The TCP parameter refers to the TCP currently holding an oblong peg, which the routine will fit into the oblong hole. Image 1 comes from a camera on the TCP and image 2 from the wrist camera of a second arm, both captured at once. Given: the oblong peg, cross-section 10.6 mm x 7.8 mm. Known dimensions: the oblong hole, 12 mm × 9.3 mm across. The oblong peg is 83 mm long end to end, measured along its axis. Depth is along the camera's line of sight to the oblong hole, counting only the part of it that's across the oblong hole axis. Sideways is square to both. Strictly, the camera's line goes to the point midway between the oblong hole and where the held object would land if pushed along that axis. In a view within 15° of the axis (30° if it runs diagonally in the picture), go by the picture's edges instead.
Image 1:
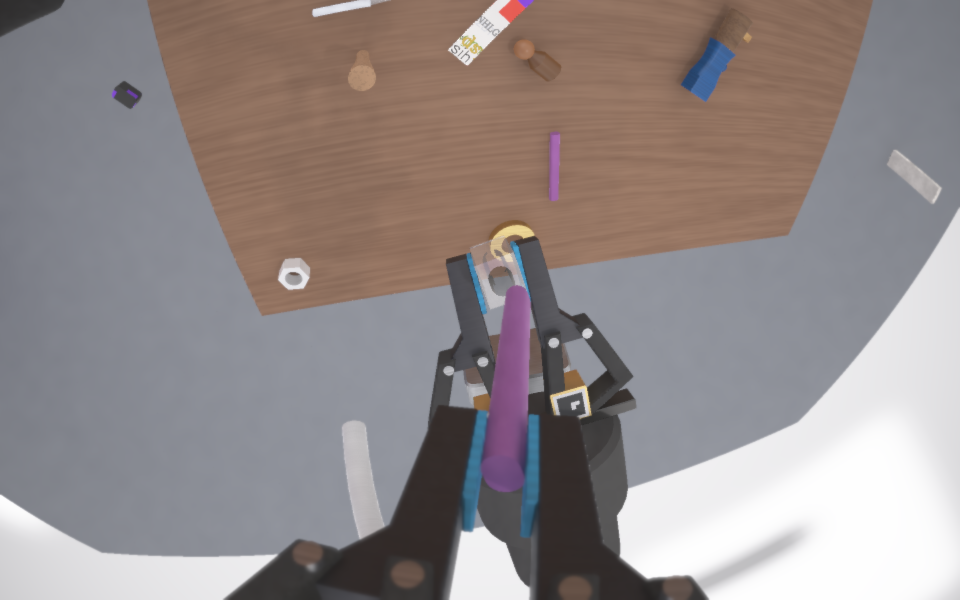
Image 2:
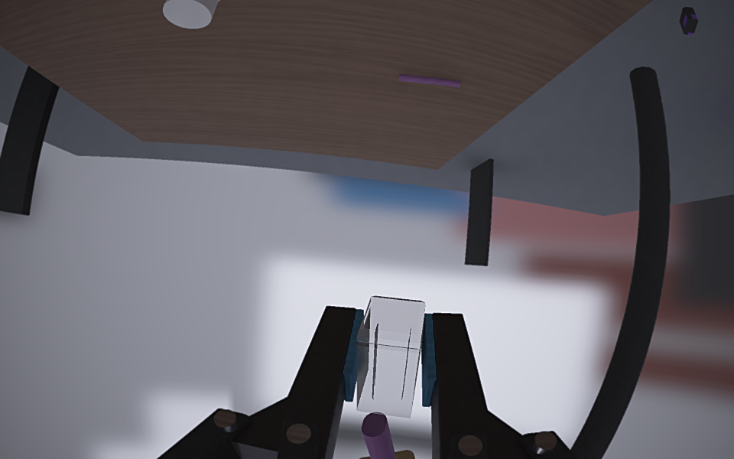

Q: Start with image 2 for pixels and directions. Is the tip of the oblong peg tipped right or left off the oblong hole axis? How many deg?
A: left, 11°
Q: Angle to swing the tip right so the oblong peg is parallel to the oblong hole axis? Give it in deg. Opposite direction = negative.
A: 11
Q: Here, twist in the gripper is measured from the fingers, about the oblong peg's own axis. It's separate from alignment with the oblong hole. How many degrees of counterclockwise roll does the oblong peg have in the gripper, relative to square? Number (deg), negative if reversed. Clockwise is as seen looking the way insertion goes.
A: 22
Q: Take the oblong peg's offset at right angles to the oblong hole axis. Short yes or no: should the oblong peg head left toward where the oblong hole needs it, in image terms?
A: No
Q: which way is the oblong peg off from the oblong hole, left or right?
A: left
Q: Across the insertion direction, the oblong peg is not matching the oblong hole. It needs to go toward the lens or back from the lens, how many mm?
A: Back from the lens, 3 mm.
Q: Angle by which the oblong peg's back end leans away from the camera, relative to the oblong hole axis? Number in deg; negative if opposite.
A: -1
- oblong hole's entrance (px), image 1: [501, 281]
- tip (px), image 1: [518, 299]
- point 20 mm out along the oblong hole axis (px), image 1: [509, 300]
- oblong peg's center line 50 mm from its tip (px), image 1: [511, 379]
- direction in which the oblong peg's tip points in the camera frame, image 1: [0.10, -0.41, 0.90]
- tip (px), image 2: [374, 424]
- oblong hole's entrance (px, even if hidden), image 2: [387, 392]
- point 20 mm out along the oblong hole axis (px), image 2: [384, 430]
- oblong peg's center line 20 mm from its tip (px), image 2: [383, 456]
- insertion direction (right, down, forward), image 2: [0.03, -0.93, -0.36]
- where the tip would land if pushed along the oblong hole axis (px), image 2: [375, 399]
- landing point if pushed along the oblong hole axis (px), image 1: [512, 287]
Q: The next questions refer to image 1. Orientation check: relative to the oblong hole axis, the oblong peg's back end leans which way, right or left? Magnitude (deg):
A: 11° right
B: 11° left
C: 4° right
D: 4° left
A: B
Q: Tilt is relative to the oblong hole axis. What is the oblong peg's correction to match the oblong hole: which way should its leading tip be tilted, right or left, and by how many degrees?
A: Left, 11 degrees
